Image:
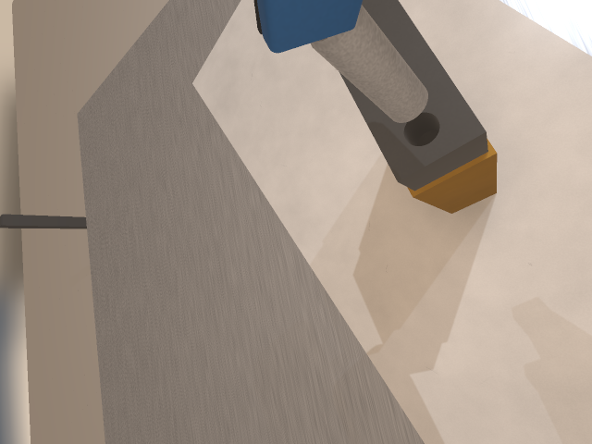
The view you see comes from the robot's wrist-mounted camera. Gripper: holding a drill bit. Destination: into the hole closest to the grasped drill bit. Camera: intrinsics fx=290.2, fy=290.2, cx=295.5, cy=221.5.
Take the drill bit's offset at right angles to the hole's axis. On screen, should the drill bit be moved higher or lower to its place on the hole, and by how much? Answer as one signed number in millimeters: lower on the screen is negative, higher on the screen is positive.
-0.7 mm
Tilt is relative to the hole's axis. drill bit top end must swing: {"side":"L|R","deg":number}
{"side":"R","deg":10}
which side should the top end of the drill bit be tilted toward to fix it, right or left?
right
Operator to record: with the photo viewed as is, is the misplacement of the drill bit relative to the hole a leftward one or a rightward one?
Rightward
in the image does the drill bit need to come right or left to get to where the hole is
left
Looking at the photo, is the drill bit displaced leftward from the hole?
No
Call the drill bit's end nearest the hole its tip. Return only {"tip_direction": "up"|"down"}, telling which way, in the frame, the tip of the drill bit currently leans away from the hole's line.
{"tip_direction": "down"}
